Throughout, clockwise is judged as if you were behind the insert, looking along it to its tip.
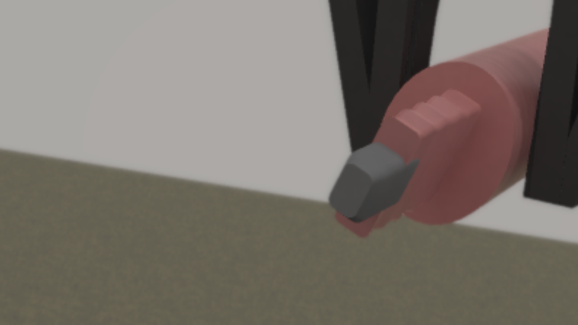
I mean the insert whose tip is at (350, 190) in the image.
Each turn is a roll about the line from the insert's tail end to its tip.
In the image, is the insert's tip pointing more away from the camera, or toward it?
toward

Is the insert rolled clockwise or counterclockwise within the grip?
counterclockwise

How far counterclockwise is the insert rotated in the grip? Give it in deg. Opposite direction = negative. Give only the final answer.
21
